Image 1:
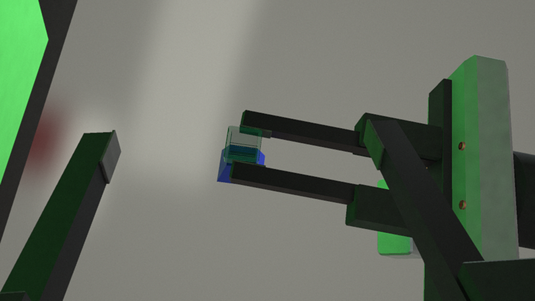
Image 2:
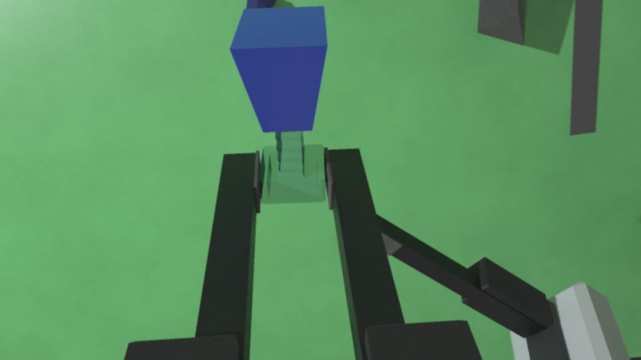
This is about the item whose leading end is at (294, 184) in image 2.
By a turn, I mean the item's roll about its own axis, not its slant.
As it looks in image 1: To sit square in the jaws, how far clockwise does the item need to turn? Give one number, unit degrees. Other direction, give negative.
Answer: 3
